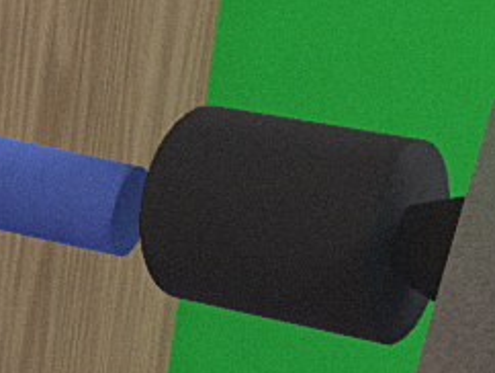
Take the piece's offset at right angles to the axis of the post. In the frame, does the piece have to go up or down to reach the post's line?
It has to go down in the frame.
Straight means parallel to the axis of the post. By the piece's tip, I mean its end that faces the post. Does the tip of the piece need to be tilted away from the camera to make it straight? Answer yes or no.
no
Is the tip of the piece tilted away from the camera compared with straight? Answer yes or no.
yes
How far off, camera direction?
0.9 mm too close to the camera.
